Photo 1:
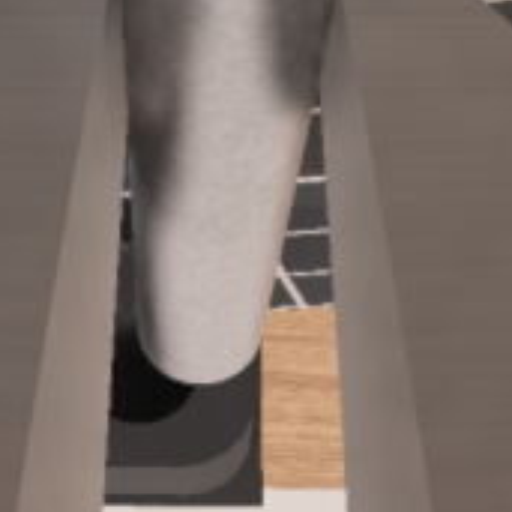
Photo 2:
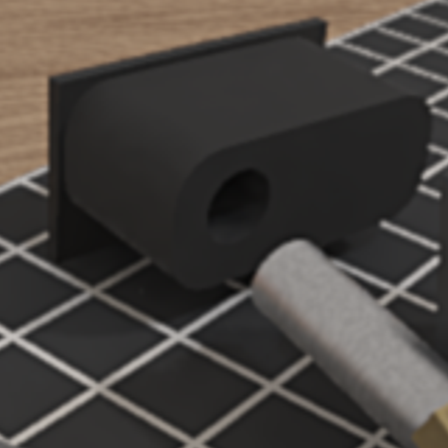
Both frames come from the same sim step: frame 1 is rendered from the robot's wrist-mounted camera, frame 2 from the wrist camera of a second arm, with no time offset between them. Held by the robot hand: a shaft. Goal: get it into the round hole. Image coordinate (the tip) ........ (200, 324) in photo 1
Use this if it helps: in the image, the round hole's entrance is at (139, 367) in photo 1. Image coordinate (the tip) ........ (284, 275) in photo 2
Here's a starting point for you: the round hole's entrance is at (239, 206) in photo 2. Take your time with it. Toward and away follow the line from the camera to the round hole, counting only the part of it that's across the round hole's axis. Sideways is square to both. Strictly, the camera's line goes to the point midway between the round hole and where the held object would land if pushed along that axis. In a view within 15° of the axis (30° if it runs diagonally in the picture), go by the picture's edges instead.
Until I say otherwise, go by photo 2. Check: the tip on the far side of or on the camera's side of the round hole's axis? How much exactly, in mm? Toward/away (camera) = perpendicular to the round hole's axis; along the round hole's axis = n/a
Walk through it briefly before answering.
Photo 2: tip at (284, 275), round hole at (239, 206)
Photo 1: tip at (200, 324), round hole at (139, 367)
Let g be the gap along the axis, d the offset away from photo 2's camera, and s the offset downward in photo 2
s ≈ 6.2 mm
In photo 2 it looks 14.4 mm out along the axis: 0.76 g + 0.65 d - 0.01 s = 14.4
In photo 1 it looks 2.7 mm out along the axis: 0.22 g + 0.84 d + 0.5 s = 2.7
Solving: g = 25.0 mm, d = -7.0 mm
So: Camera's side, 7.0 mm

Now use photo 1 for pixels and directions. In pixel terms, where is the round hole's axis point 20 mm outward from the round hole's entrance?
(129, 335)

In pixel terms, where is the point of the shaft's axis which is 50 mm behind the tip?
(217, 123)

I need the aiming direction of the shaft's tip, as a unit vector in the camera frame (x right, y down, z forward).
[-0.05, 0.57, 0.82]

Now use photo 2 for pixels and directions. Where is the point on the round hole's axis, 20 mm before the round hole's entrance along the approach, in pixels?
(304, 249)

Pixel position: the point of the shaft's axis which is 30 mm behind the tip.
(388, 371)

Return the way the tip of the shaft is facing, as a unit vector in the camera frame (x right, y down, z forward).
[-0.57, -0.54, 0.62]

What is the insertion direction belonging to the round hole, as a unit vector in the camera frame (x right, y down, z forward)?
[-0.62, -0.44, 0.65]

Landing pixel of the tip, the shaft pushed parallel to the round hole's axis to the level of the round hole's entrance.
(203, 219)

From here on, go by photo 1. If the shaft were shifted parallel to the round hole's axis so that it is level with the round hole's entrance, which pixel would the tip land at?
(203, 365)
